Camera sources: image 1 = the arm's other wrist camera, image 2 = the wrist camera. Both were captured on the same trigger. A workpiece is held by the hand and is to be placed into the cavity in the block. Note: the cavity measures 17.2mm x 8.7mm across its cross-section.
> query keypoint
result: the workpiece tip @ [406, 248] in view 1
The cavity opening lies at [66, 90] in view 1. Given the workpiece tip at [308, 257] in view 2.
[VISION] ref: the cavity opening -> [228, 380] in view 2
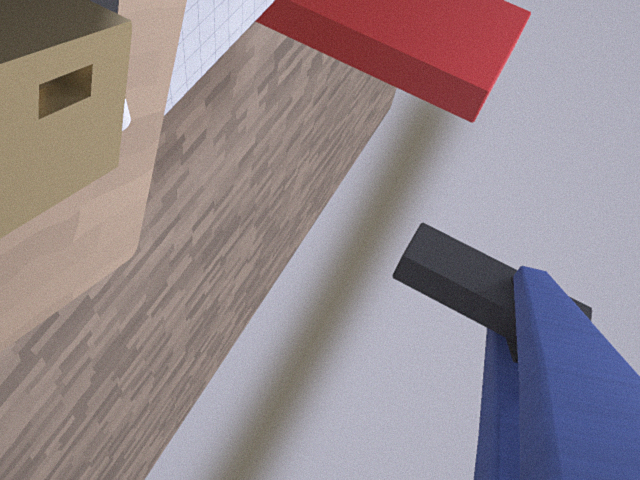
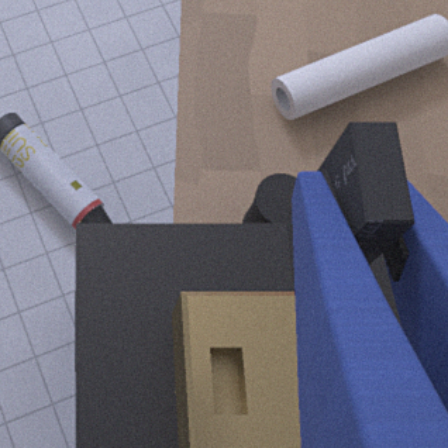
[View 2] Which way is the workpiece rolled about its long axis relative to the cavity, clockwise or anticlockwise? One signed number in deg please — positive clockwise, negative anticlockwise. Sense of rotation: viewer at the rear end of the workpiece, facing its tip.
0
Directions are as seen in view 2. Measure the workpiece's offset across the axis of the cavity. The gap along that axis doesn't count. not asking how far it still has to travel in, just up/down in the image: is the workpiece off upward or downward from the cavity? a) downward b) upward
b
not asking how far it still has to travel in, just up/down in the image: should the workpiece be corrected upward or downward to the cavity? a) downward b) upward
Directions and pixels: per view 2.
a
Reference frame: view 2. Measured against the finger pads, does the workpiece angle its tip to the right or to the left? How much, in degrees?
0°
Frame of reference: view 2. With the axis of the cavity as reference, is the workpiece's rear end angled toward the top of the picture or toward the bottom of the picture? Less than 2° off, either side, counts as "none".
none
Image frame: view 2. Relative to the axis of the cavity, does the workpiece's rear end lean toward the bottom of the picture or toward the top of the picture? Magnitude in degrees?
0°
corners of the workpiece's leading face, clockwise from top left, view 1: [421, 221], [410, 242], [390, 277], [402, 254]
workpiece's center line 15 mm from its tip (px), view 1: [469, 280]
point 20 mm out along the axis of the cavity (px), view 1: [138, 128]
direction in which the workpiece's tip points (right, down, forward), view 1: [-0.87, -0.46, 0.16]
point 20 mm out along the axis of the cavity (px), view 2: [242, 366]
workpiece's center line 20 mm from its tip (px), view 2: [339, 221]
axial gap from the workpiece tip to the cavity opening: 85.6 mm
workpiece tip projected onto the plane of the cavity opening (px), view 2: [229, 353]
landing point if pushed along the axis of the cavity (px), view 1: [87, 85]
